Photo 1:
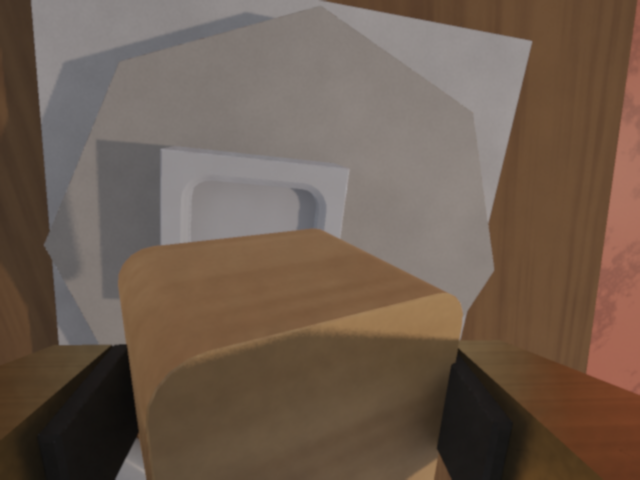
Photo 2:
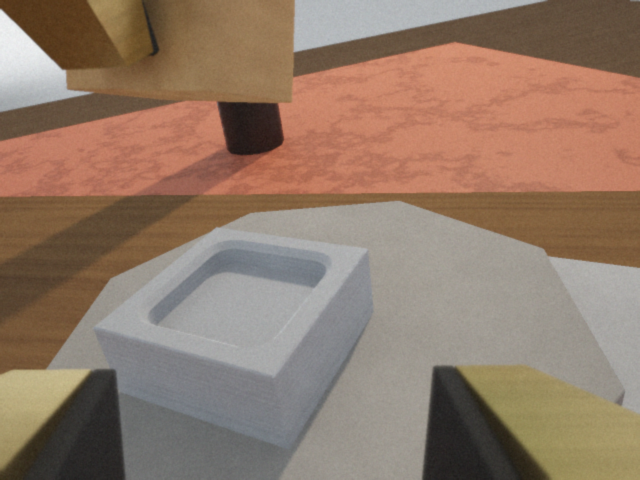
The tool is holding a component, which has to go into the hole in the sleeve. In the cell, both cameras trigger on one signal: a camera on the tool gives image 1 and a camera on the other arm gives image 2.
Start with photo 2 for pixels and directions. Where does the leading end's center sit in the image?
(187, 96)

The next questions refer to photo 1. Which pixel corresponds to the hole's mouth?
(253, 249)

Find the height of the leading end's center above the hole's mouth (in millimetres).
51 mm

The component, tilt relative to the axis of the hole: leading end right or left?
Left

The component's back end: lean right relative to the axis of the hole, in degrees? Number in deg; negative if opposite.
20

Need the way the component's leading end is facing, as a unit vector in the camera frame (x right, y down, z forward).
[-0.50, -0.30, 0.82]

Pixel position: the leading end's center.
(243, 335)

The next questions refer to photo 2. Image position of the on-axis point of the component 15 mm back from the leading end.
(186, 22)

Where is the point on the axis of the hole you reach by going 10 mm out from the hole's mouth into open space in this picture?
(230, 253)

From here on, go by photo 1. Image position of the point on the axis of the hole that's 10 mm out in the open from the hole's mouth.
(253, 259)

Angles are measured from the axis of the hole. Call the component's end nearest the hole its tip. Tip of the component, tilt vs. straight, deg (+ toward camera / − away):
2°

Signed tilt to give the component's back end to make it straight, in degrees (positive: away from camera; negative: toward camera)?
-2°

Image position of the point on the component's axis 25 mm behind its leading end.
(312, 433)

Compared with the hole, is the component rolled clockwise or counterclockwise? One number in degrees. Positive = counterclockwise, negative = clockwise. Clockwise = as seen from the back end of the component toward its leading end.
5

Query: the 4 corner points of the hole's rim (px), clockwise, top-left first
(188, 179), (322, 191), (308, 308), (186, 304)

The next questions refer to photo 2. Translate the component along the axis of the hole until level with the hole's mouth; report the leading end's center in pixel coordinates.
(235, 290)

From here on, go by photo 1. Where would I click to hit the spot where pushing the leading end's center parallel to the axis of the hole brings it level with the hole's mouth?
(244, 250)

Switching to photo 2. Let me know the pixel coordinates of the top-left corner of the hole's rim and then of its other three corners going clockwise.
(135, 314), (221, 240), (332, 258), (261, 346)

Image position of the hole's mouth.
(238, 285)
